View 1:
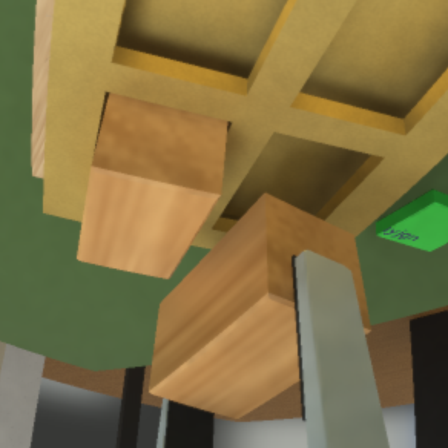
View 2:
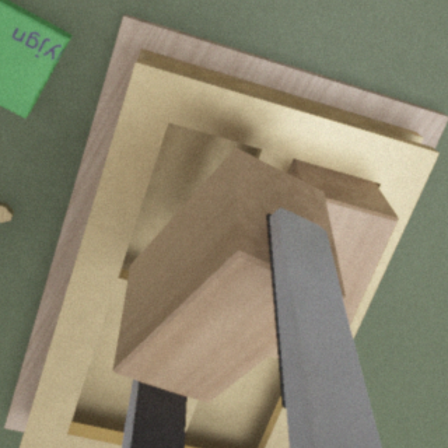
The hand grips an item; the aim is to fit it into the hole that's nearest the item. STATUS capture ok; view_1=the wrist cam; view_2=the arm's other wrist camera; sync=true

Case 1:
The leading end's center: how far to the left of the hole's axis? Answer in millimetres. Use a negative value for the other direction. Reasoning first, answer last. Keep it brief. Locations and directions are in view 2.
Leading end at (222, 227), hole at (188, 215)
Gap along the axis ≈ 18.7 mm
Pushed straight in, it lands at (219, 192)
Its miss has a component of 31.6 px right
Scale that way ≈ 3.3 px/mm
Offset = 31.6 / 3.3 = 9.6 mm
Final answer: -9.6

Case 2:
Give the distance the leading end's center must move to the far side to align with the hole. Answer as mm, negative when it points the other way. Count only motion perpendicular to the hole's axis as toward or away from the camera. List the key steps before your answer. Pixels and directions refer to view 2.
View 2: leading end at (222, 227), hole at (188, 215)
View 1: leading end at (250, 271), hole at (288, 198)
Let g be the gap along the axis, d the offset away from view 2's camera, and s the offset to the right in view 2
s ≈ 9.6 mm
In view 2 it looks 3.1 mm out along the axis: 0.52 g + 0.85 d - 0.05 s = 3.1
In view 1 it looks 19.7 mm out along the axis: 0.87 g - 0.49 d - 0.02 s = 19.7
Solving: g = 18.8 mm, d = -7.3 mm
Final answer: 7.3

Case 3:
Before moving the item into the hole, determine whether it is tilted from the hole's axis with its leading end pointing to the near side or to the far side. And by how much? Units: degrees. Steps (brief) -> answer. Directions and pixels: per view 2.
Leading end at (222, 227)
30 mm back along its center line: (221, 337)
If it were straight, that would be at (228, 307)
The difference has a component of 35.0 px to the far side
At about 3.85 px/mm, that's 35.0 / 3.85 = 9.1 mm
Its rear end leans asin(9.1 / 30) = 18° that way, so its leading end points to the near side
Final answer: near side, 18°

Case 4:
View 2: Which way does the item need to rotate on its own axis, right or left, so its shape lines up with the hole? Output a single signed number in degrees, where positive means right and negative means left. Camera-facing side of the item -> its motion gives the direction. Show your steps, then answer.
Across its leading end, its midline runs from (181, 209) to (260, 245)
Matched to the hole, that would run from (176, 217) to (266, 238)
So it's rolled about 15° right
Final answer: -15

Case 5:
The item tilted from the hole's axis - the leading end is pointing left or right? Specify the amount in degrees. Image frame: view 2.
right, 3°

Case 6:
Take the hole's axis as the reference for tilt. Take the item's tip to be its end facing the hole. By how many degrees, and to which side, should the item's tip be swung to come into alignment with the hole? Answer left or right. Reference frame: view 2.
3 degrees, left

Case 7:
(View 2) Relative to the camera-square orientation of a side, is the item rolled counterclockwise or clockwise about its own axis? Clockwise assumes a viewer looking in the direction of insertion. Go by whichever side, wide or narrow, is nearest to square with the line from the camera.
clockwise
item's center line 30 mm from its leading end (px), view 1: (250, 368)
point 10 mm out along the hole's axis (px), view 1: (288, 231)
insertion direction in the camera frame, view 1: [0.05, -0.77, 0.64]
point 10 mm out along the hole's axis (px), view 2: (187, 234)
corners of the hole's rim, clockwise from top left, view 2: (168, 122), (262, 149), (205, 299), (117, 278)
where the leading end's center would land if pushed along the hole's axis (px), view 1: (253, 209)

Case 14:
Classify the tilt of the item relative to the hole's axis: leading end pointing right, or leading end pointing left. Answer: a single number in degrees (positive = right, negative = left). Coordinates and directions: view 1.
-3

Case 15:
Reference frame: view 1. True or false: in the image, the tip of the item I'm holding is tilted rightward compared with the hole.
False
